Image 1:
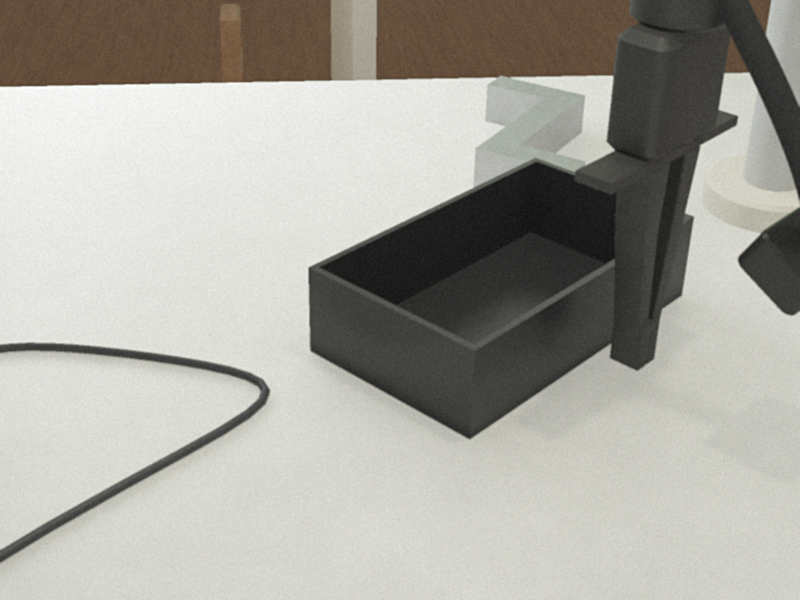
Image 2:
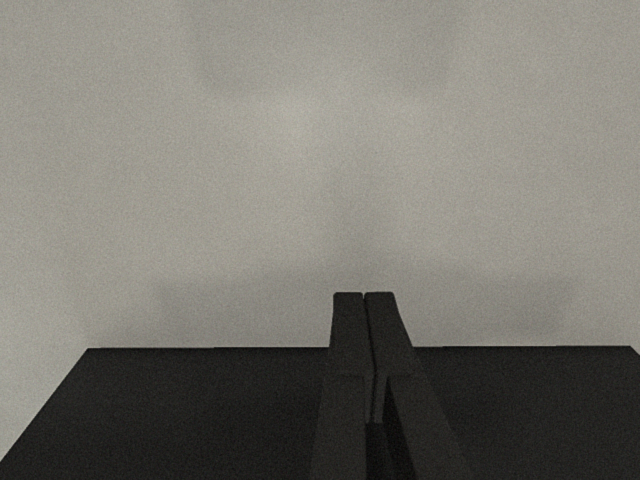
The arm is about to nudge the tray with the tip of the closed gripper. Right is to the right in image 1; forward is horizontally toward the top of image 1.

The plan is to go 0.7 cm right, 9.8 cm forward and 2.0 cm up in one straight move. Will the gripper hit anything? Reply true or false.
true
